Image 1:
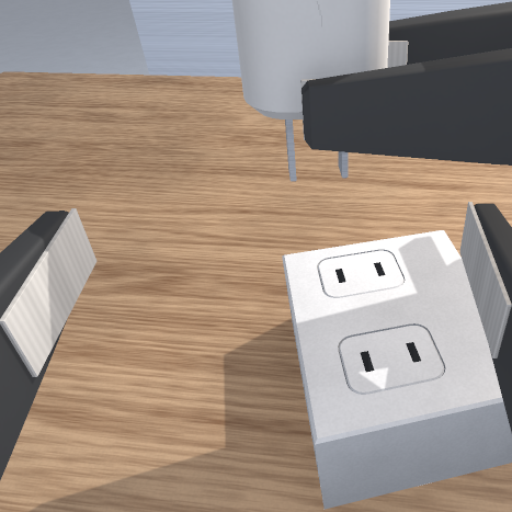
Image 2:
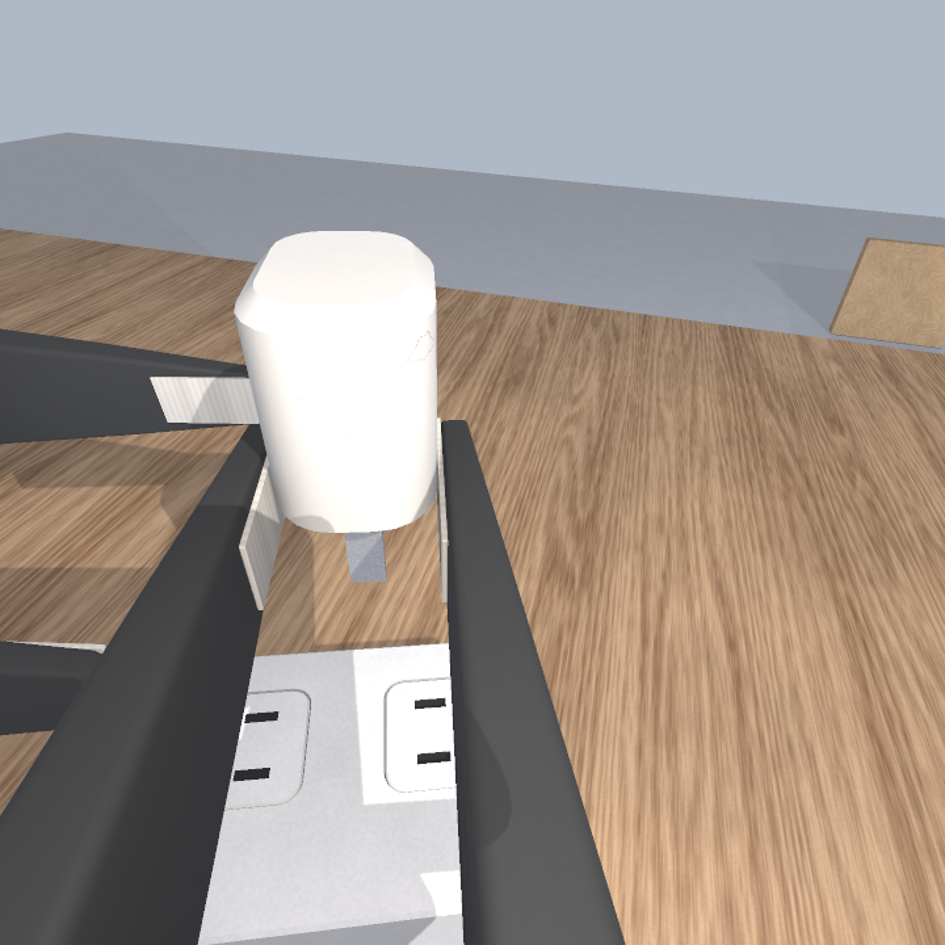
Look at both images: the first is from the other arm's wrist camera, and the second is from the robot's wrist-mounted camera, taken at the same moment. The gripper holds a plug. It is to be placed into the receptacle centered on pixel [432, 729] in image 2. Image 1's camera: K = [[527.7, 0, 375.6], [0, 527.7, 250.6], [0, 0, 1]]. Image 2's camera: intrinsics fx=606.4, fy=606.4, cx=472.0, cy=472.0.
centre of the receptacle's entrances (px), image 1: (360, 272)
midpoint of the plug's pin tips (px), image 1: (318, 174)
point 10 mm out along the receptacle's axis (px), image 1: (358, 246)
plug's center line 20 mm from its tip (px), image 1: (315, 96)
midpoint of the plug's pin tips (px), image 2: (371, 554)
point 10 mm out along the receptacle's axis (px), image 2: (432, 703)
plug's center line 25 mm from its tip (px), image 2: (359, 449)
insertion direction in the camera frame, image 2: [-0.04, 0.80, 0.59]
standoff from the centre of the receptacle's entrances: 42.4 mm
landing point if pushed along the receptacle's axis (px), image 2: (381, 686)
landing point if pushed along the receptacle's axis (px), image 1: (330, 300)
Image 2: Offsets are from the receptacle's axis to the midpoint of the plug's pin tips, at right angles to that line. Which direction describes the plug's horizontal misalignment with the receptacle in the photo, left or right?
Left
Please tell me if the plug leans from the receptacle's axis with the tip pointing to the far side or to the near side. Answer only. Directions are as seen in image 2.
far side
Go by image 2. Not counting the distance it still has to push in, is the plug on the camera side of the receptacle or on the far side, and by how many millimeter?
On the far side, 11.7 mm.
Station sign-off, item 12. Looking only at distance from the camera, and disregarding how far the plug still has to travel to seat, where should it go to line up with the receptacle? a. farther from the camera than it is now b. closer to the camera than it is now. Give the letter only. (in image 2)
b
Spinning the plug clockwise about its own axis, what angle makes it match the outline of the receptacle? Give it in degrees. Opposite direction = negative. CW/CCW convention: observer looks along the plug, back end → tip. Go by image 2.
-2
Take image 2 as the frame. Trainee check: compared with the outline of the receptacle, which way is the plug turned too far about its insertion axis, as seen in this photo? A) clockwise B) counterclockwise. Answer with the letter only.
A
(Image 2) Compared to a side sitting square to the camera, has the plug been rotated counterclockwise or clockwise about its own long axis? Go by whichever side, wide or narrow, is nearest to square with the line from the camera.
clockwise
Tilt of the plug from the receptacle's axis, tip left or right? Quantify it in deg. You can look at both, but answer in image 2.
1 degree right
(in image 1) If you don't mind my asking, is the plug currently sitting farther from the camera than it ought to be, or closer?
closer
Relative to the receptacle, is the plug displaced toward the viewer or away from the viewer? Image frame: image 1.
Toward the viewer
